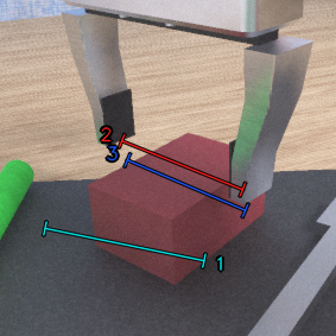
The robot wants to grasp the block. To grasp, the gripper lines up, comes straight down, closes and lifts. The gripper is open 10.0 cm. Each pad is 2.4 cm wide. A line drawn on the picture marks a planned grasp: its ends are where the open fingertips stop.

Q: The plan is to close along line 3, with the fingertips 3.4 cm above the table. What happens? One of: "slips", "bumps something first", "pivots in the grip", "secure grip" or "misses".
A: secure grip
